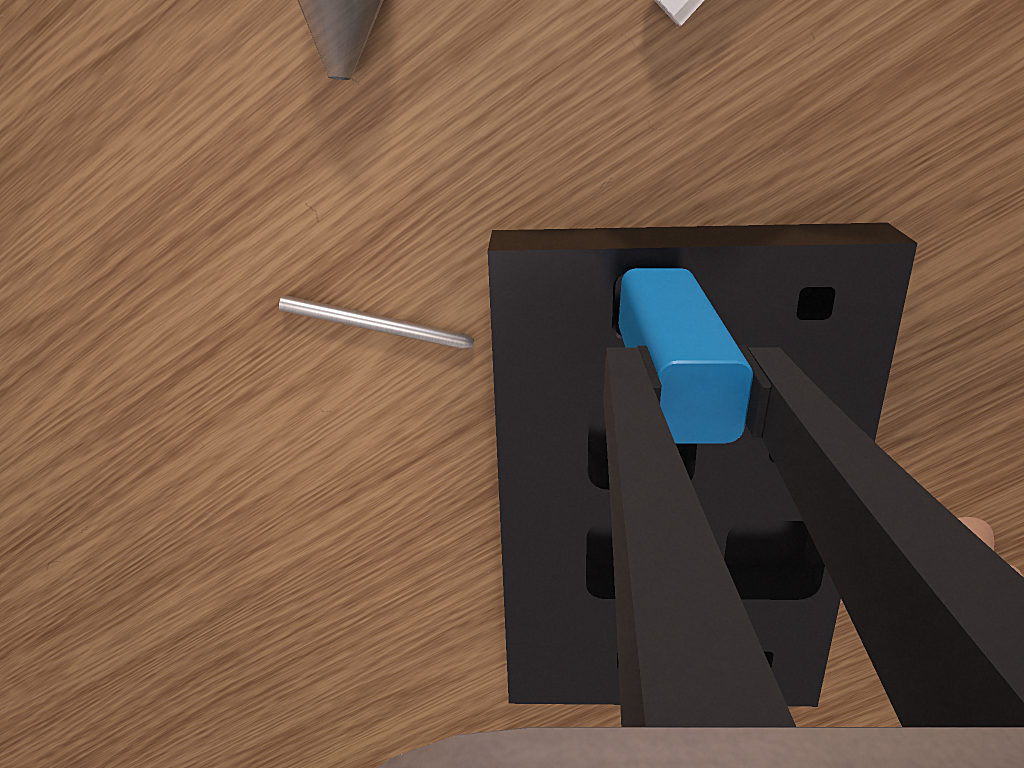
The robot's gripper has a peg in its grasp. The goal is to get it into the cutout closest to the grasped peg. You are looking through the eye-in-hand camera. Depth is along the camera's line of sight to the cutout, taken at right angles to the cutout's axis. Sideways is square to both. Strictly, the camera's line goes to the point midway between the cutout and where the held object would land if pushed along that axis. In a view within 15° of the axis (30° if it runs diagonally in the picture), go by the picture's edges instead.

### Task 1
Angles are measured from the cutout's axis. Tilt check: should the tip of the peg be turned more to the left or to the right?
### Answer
right
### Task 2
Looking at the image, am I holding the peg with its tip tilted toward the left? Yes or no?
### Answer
Yes
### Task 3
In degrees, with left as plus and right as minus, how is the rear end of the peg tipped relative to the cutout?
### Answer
-2°
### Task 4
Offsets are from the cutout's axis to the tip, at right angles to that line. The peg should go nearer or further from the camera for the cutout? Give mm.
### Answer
Further, 5 mm.
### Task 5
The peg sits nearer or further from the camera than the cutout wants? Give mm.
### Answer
Nearer, 5 mm.
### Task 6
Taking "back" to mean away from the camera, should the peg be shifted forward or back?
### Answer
back
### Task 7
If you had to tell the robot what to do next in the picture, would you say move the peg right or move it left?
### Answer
I'd say move it left.
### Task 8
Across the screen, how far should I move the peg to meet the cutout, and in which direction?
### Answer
2 mm to the left
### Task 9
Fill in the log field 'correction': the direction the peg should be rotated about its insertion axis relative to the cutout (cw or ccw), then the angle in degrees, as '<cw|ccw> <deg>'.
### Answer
ccw 2
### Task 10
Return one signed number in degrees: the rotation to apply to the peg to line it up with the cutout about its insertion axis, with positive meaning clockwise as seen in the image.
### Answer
-2
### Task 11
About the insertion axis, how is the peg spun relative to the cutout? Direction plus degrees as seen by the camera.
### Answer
CW 2°
